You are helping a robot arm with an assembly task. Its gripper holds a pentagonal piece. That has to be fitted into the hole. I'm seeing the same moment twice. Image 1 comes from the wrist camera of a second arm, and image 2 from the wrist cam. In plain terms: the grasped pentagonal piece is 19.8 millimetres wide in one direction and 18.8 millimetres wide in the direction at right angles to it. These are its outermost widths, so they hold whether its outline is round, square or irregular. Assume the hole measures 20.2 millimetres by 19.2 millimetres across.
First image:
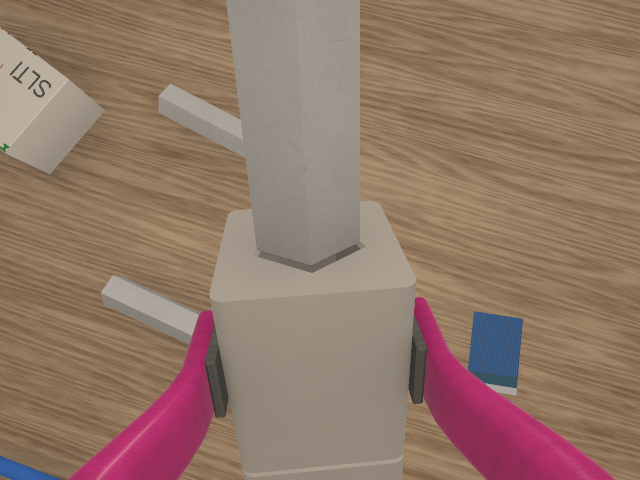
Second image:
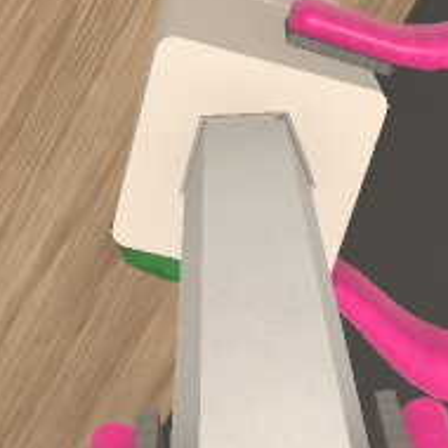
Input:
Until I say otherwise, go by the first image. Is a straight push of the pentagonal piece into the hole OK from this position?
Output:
Yes. It's lined up and straight, so guide it straight in.
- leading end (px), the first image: [307, 241]
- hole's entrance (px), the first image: [308, 242]
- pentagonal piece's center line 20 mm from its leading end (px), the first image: [301, 142]
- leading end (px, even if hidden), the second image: [246, 171]
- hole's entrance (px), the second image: [247, 170]
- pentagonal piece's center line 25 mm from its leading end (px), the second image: [252, 237]
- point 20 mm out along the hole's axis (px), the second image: [251, 222]
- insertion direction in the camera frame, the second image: [-0.06, -0.45, 0.89]
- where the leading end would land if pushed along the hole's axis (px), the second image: [246, 171]
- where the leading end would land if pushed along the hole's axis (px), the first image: [307, 241]

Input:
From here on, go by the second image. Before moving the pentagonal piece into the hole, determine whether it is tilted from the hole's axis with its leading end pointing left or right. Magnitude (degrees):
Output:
0°
